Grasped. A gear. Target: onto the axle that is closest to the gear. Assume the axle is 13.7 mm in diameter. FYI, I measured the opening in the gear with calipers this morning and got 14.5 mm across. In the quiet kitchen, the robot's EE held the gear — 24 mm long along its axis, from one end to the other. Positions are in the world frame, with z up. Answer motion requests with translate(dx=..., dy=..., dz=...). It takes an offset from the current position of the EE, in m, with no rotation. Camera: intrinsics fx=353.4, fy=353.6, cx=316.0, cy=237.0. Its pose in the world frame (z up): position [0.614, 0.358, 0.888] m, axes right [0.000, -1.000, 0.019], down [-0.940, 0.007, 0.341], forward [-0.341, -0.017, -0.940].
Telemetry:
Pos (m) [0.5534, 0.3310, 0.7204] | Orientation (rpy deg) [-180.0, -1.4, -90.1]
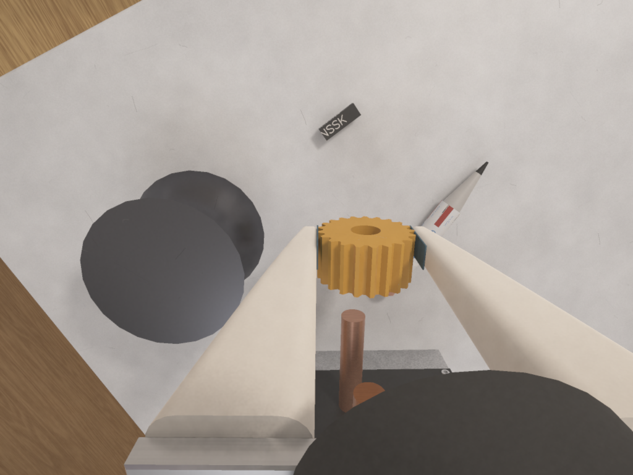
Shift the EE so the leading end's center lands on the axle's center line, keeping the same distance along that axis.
translate(dx=0.0000, dy=0.0023, dz=-0.0143)
